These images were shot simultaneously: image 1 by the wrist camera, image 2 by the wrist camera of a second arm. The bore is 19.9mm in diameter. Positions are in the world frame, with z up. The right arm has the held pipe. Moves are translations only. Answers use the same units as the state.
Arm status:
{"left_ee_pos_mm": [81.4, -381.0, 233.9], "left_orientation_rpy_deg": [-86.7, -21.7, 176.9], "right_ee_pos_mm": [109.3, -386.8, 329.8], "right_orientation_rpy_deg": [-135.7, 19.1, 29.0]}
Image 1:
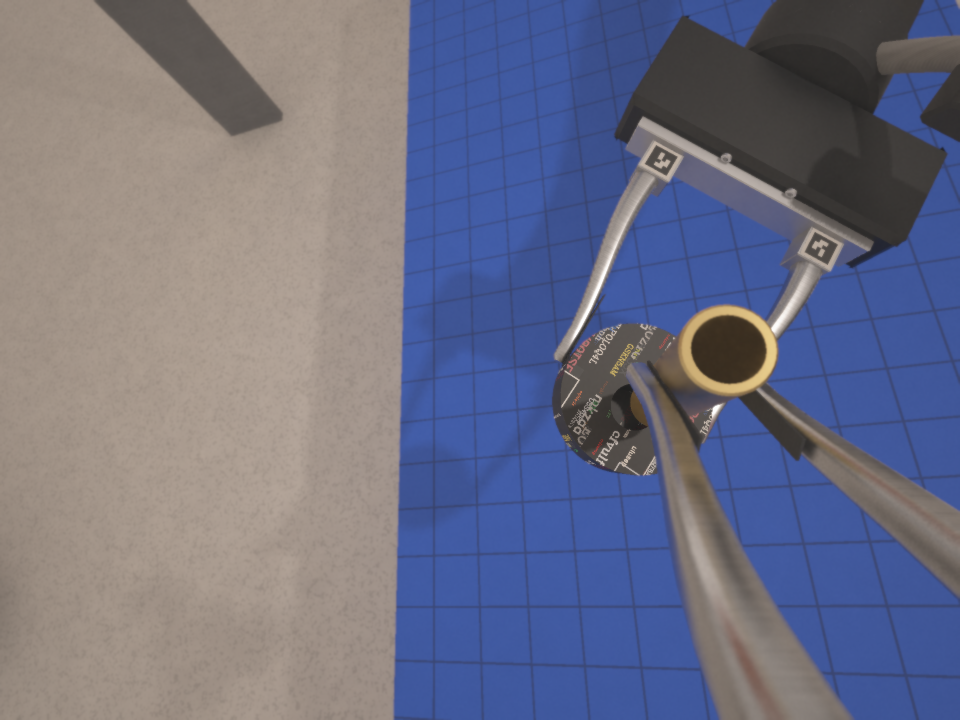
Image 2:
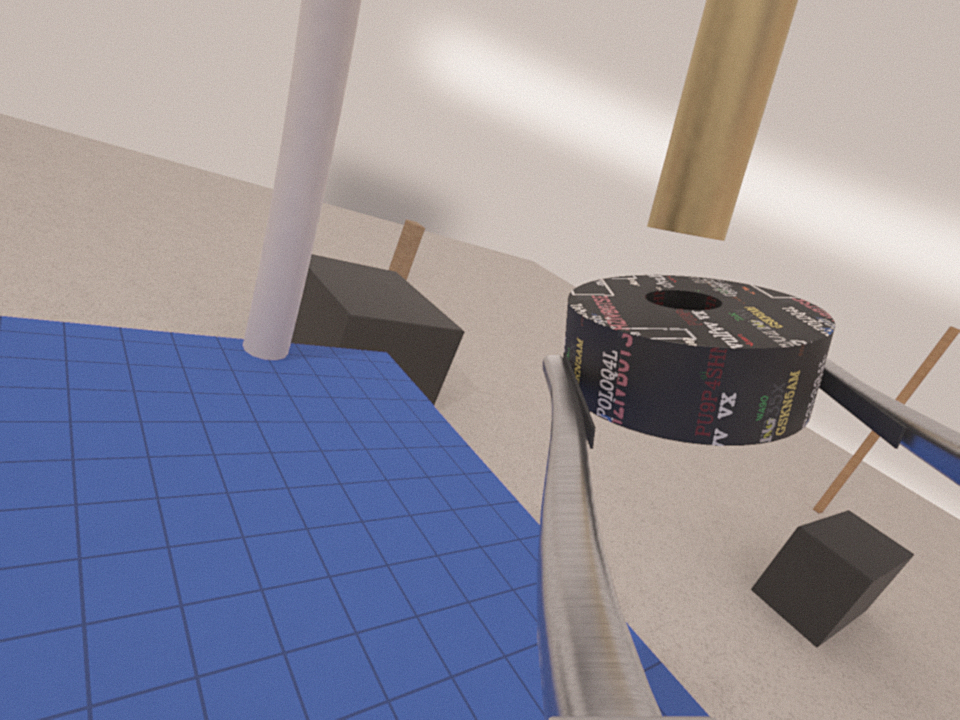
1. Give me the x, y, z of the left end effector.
[81.4, -381.0, 233.9]

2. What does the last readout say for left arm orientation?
[-86.7, -21.7, 176.9]
